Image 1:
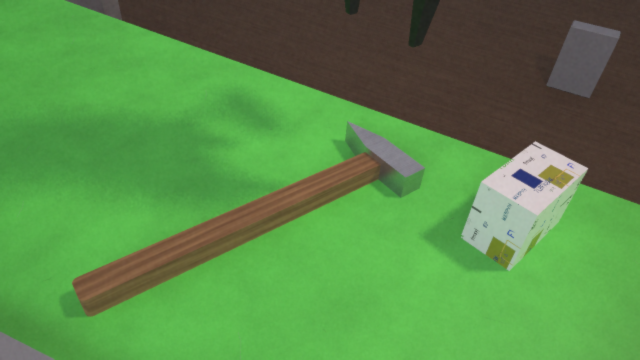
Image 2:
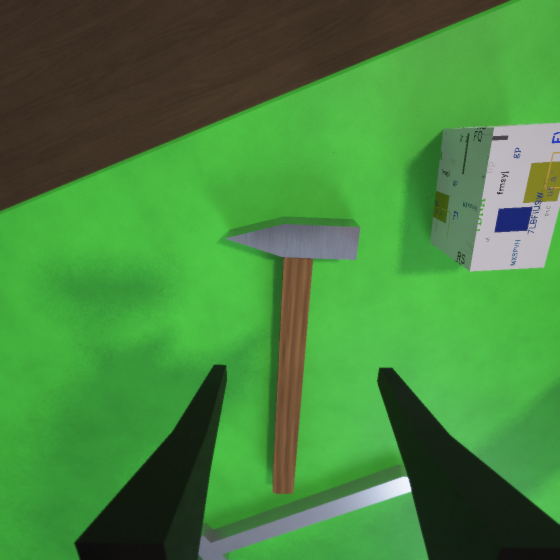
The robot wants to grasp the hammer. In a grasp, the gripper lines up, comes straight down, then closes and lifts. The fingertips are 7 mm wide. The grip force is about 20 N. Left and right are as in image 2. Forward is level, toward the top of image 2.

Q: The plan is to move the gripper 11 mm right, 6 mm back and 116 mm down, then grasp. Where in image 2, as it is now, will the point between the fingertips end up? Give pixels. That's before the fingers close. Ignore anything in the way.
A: (308, 270)

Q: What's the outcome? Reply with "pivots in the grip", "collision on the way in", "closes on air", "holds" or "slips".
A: holds

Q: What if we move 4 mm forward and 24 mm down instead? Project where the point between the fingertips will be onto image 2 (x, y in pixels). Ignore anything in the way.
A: (299, 327)

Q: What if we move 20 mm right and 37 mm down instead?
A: (341, 321)

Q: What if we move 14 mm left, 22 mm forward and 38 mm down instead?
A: (265, 276)

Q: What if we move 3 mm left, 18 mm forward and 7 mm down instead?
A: (295, 319)

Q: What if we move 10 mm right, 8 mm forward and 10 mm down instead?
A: (328, 338)

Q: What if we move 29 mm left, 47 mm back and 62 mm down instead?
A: (244, 369)

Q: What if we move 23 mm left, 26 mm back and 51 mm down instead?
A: (252, 352)
